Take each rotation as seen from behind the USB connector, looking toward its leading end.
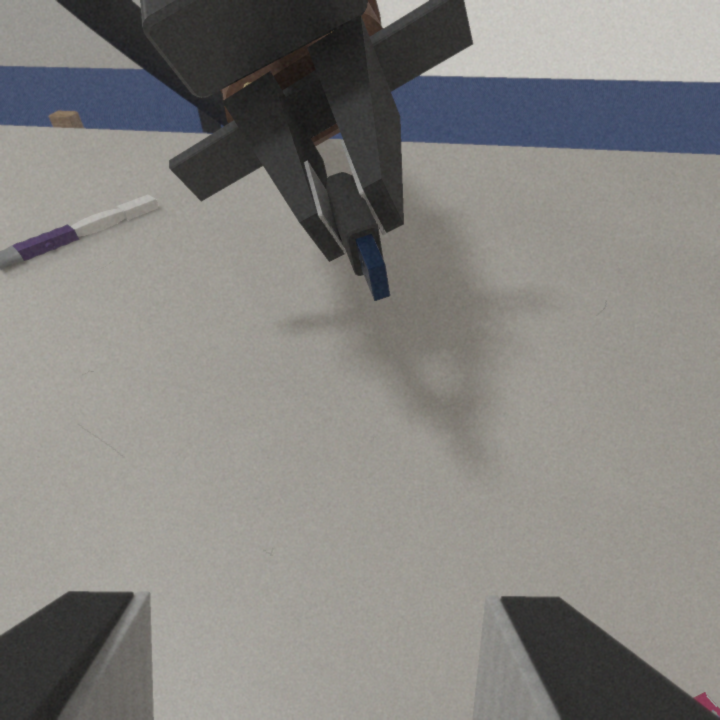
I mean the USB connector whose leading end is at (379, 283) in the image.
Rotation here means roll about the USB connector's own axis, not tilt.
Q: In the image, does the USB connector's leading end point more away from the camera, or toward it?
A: Toward
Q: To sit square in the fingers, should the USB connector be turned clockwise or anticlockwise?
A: Clockwise
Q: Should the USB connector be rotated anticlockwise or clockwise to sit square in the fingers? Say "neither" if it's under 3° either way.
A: Clockwise
